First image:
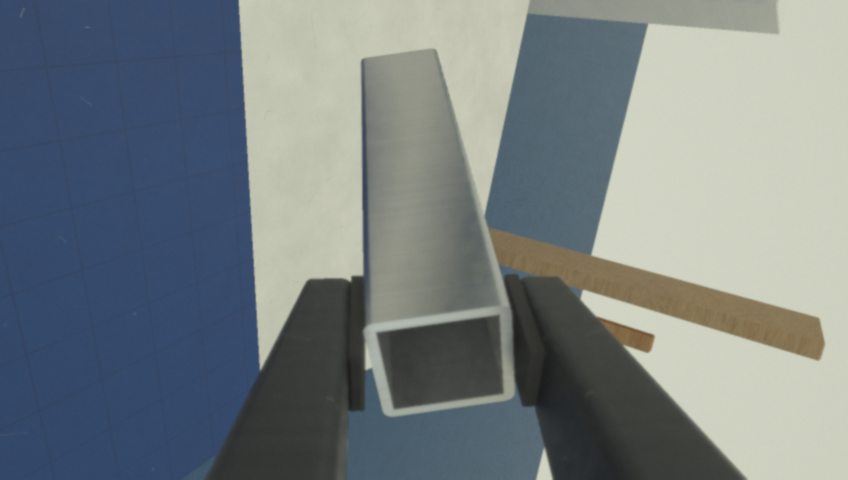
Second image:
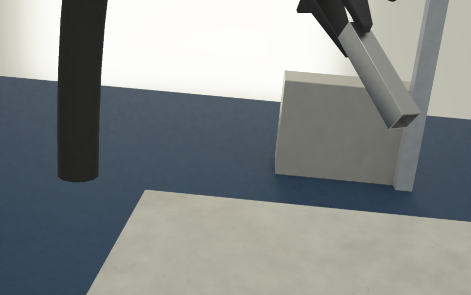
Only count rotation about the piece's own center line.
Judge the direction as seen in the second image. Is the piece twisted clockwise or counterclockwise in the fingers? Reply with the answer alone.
clockwise
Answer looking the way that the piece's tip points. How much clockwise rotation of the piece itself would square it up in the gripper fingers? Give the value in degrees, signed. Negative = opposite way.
9
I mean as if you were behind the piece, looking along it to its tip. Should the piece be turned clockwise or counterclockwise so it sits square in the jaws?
clockwise
